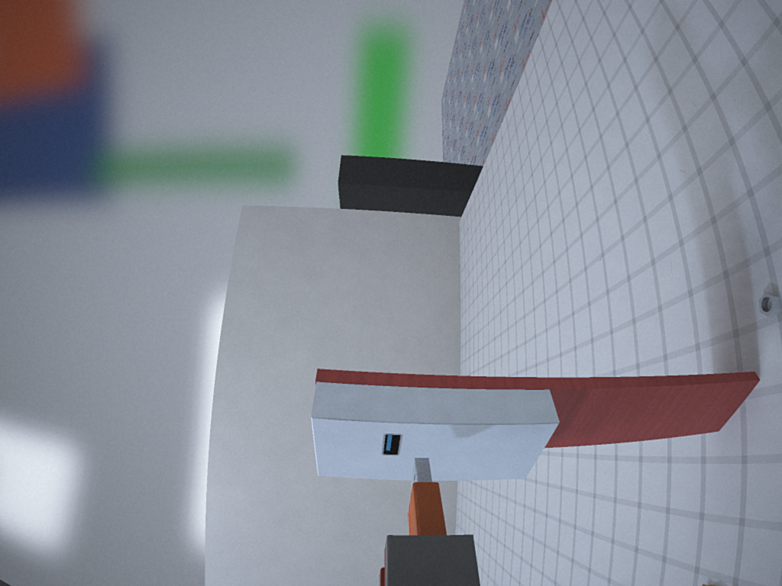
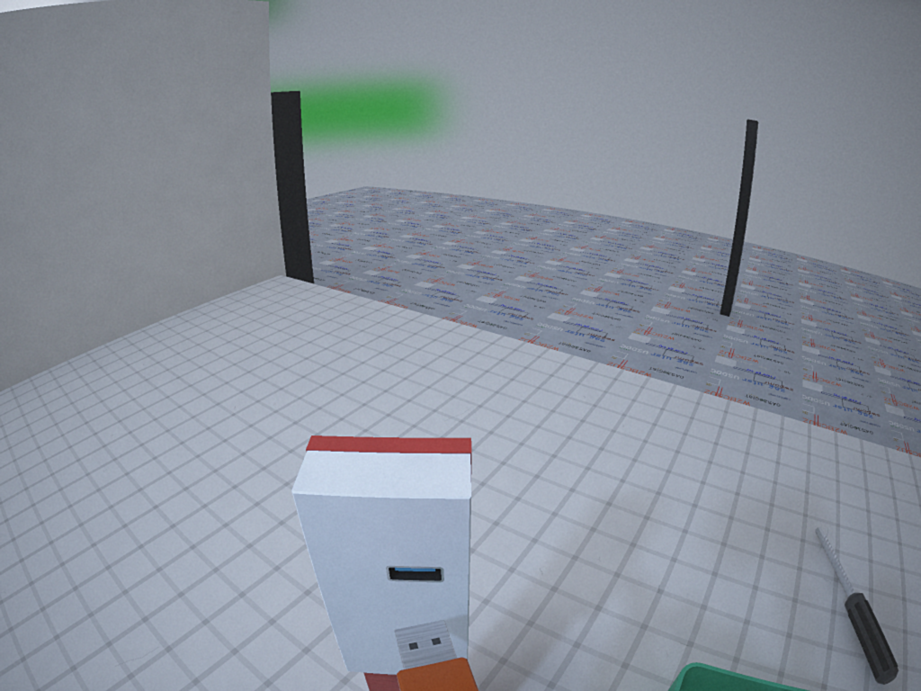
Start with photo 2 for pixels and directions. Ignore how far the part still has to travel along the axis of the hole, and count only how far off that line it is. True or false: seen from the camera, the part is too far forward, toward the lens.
False
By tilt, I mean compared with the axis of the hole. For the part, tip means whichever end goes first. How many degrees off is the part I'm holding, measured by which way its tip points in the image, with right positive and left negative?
-16°
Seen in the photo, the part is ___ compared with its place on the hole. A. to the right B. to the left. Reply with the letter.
A
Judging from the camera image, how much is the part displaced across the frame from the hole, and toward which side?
2 mm toward the right
